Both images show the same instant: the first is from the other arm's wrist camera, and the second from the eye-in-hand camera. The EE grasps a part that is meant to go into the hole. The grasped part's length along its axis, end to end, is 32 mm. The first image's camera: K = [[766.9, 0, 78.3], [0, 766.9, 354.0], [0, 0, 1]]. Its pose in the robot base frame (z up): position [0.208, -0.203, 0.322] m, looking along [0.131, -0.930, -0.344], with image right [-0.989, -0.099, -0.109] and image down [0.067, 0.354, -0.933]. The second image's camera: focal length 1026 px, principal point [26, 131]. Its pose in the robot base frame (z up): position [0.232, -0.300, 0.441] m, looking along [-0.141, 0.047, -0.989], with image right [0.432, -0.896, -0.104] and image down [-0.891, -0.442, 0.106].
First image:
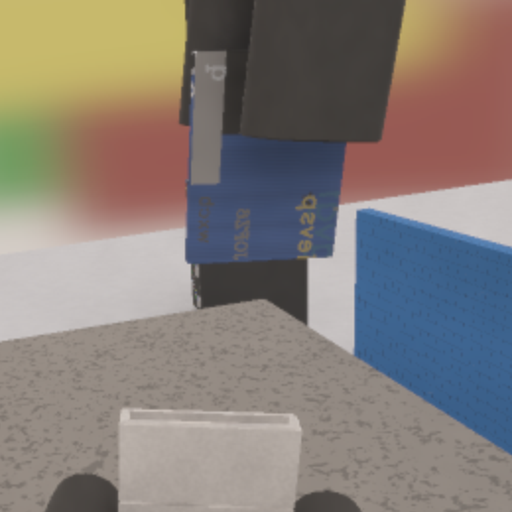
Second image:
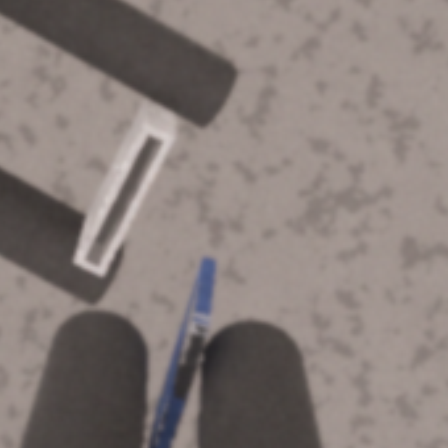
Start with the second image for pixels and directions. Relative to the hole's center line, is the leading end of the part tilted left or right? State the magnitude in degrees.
4° right
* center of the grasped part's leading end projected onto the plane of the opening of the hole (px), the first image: [249, 380]
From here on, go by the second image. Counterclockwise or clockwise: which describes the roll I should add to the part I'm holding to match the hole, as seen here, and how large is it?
Clockwise, 10°.
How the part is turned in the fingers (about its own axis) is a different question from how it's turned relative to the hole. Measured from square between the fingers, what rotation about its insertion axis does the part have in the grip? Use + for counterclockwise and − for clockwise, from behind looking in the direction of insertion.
-14°
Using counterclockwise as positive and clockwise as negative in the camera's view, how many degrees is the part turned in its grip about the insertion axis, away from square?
-14°
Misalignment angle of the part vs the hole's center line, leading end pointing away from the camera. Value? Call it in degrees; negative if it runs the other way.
2
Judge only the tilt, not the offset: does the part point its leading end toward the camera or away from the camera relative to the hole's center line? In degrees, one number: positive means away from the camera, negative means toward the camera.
2
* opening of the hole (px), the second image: [123, 201]
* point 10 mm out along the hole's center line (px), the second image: [119, 218]
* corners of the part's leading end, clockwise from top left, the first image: [184, 260], [327, 253], [332, 257], [187, 264]
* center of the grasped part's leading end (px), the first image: [258, 259]
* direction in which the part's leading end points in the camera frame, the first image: [0.02, 0.91, 0.42]
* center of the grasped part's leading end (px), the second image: [186, 331]
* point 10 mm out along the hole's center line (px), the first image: [212, 357]
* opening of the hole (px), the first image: [208, 417]
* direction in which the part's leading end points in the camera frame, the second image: [0.21, -0.16, 0.97]
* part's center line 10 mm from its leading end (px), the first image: [263, 198]
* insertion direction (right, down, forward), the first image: [0.01, 0.94, 0.35]
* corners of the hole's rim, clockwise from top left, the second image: [148, 133], [164, 141], [98, 268], [83, 260]
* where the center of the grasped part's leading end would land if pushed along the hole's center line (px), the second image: [185, 282]
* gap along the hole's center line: 21.5 mm
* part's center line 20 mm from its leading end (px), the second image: [177, 383]
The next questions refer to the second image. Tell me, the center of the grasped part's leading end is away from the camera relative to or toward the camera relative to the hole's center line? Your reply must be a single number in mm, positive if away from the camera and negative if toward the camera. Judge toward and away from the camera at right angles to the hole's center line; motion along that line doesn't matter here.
13.4
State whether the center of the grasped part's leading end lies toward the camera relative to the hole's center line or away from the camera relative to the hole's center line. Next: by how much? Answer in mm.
13.4 mm away
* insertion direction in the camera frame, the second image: [0.14, -0.20, 0.97]
